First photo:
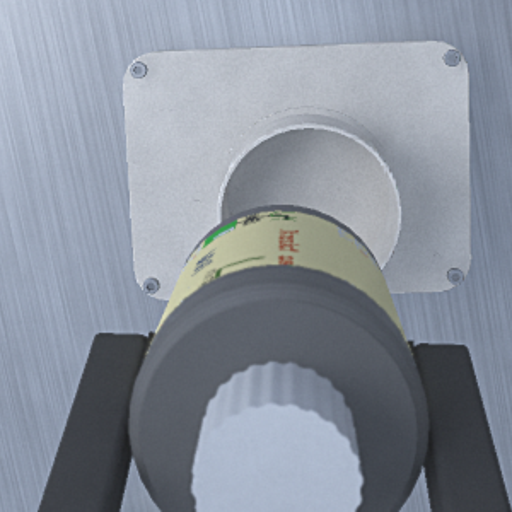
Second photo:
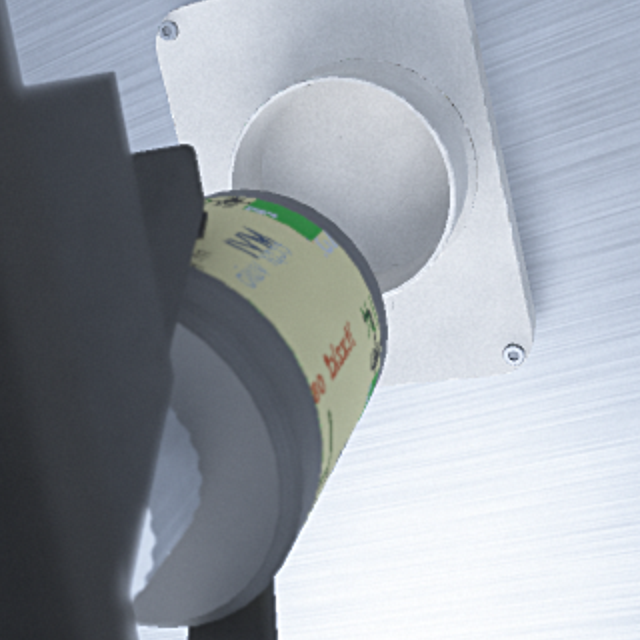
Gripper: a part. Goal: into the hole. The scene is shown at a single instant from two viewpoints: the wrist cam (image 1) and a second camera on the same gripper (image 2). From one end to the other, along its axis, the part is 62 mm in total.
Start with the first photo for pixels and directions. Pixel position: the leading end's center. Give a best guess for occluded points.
(281, 305)
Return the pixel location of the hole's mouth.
(309, 215)
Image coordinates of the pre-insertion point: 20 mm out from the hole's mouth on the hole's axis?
(311, 235)
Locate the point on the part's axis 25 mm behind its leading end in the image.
(280, 357)
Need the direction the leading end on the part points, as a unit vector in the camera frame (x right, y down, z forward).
[0.02, -0.11, 0.99]
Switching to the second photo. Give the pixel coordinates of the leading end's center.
(257, 317)
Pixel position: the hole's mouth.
(336, 192)
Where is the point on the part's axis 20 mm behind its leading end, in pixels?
(212, 363)
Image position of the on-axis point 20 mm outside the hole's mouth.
(312, 212)
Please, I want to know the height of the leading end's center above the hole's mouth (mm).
65.4
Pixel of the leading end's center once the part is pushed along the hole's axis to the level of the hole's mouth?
(351, 223)
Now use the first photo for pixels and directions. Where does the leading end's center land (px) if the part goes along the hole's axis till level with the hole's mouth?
(283, 222)
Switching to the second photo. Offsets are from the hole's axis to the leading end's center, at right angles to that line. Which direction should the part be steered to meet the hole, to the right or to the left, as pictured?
It should be steered to the left.
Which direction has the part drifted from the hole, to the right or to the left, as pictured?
It has drifted to the right.
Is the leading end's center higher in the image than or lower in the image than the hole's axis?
lower
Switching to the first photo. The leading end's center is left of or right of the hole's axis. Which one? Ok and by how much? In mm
7.4 mm left
